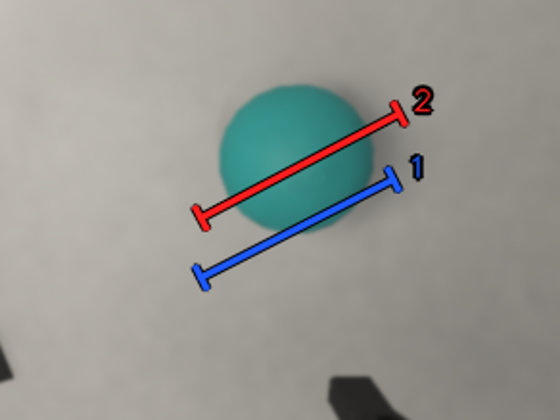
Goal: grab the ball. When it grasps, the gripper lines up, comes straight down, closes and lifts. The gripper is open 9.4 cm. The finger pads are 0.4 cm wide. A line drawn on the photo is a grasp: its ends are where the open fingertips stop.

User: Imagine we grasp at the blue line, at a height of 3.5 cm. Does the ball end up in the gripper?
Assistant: No.
